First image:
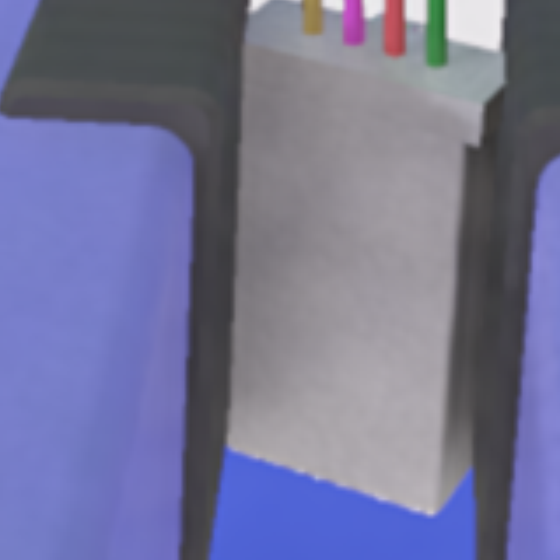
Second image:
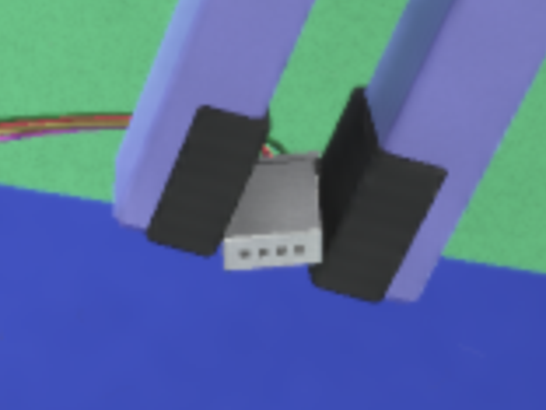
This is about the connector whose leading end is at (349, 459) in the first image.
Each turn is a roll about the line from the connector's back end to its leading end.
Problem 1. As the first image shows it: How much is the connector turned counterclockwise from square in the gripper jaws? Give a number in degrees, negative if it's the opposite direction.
-24

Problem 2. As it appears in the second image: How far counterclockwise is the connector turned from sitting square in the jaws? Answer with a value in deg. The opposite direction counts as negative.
24
